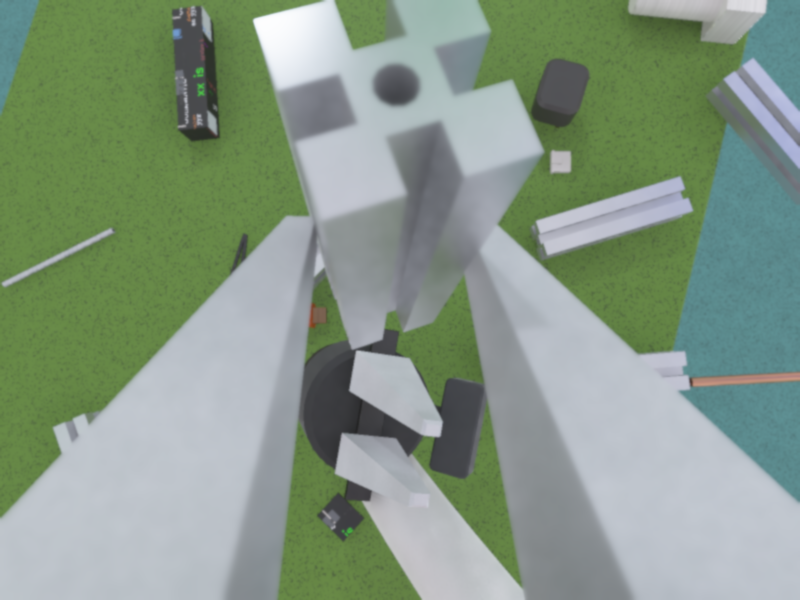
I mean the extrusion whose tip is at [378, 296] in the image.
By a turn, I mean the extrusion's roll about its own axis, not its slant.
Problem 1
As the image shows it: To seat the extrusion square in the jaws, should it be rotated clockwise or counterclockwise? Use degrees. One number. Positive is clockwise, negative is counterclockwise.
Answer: 19.5
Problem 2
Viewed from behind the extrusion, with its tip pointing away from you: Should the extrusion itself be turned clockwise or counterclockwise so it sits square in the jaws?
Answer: clockwise
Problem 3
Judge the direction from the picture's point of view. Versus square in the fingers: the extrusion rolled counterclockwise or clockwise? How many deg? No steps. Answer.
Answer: 19.5° counterclockwise
